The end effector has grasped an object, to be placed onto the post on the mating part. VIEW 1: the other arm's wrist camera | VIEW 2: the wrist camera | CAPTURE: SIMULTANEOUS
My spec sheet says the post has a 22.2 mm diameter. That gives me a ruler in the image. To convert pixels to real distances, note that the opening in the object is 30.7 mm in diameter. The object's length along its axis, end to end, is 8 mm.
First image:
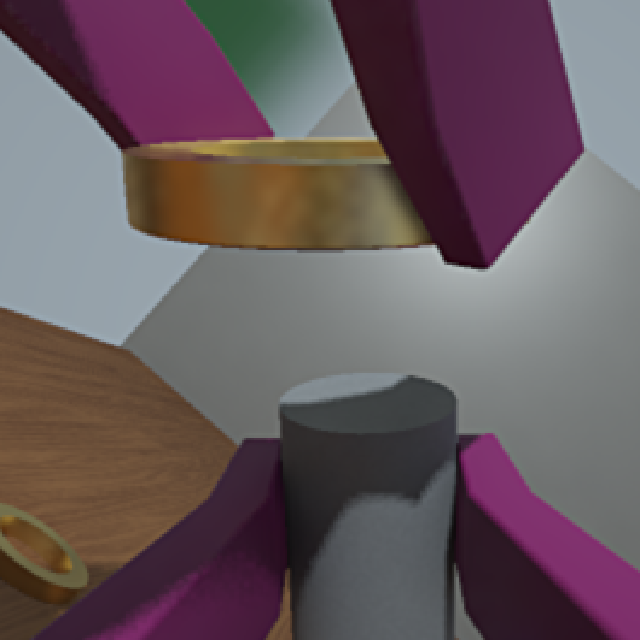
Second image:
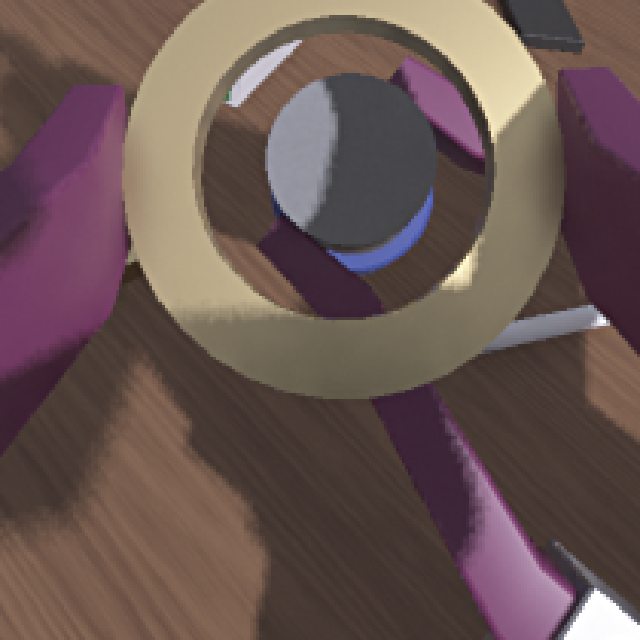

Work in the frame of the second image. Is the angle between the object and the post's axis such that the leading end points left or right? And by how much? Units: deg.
0.9 degrees left
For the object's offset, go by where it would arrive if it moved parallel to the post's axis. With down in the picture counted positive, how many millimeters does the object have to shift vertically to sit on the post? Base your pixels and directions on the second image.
-4 mm
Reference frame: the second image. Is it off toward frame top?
No
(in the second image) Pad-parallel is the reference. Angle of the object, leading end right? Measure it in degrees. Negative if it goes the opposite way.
-0.5
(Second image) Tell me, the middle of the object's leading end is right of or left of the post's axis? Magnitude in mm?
1 mm left
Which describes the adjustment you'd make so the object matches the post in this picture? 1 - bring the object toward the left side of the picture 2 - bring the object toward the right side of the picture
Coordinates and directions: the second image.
2
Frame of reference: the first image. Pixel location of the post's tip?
(368, 400)
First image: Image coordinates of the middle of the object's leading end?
(331, 216)
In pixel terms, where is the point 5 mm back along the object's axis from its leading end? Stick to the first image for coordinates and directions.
(331, 171)
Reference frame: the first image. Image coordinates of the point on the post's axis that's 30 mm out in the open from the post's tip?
(362, 152)
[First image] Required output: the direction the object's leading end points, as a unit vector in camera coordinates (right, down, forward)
[0.00, 0.95, 0.31]
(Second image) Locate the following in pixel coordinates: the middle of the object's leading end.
(343, 170)
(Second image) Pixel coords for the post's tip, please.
(351, 157)
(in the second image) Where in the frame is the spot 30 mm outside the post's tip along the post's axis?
(350, 124)
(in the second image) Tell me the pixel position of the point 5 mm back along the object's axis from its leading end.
(343, 164)
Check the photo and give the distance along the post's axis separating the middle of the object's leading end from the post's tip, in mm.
23
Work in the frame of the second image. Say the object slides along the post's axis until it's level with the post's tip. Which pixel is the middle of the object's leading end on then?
(344, 188)
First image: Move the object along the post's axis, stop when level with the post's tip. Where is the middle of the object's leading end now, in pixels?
(338, 405)
